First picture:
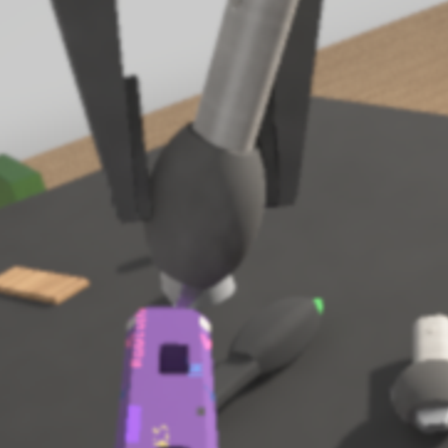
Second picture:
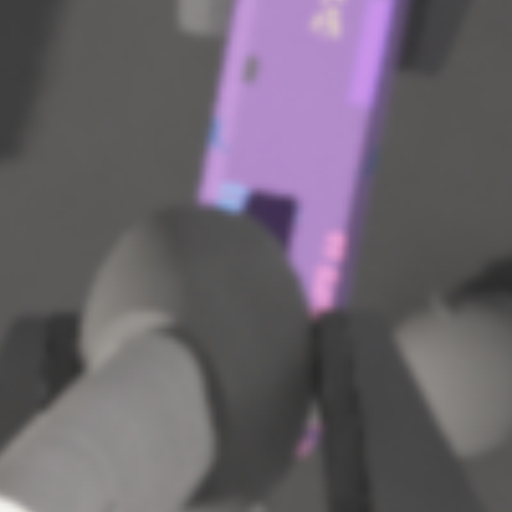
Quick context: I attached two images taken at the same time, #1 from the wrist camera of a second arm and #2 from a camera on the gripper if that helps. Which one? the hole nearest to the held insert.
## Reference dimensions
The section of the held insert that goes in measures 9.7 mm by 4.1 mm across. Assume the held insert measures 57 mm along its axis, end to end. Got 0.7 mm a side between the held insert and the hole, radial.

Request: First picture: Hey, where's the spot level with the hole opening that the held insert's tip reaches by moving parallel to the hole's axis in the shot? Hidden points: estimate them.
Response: (174, 358)
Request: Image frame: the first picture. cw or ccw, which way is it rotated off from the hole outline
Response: ccw
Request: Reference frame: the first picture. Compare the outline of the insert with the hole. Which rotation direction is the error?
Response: Counterclockwise
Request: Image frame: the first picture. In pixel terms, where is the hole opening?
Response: (173, 358)
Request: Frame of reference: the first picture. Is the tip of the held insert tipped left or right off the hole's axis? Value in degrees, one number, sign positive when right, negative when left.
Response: -14
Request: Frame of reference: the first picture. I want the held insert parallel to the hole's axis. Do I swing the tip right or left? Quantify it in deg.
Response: 14 degrees right
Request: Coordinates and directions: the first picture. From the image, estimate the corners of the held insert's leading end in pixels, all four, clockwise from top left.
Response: (161, 288), (175, 289), (189, 307), (175, 306)
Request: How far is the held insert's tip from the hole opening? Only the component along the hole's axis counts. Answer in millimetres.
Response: 11.6 mm
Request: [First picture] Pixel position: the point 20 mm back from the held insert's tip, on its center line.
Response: (207, 186)
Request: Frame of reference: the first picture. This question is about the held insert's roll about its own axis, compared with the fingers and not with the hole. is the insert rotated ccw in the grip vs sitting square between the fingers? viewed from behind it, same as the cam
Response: yes
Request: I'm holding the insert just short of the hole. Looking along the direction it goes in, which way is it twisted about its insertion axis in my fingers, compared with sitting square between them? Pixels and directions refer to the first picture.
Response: Counterclockwise
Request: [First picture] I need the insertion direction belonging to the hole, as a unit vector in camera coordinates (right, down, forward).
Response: [-0.03, 0.90, 0.44]
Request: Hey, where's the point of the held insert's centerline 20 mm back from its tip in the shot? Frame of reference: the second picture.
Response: (190, 373)
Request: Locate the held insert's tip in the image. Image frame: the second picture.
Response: (259, 293)
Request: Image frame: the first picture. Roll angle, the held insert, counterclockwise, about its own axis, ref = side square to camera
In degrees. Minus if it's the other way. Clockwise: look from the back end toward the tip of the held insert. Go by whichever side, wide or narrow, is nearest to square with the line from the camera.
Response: 29
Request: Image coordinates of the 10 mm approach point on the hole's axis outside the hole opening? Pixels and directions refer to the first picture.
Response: (175, 306)
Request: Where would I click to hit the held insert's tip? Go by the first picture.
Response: (175, 298)
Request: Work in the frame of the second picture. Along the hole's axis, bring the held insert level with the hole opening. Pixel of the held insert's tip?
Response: (262, 249)
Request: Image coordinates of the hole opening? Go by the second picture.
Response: (263, 249)
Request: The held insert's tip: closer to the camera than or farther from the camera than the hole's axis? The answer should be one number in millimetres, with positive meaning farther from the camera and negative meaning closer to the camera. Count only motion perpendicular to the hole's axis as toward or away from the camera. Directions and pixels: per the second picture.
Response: 0.0
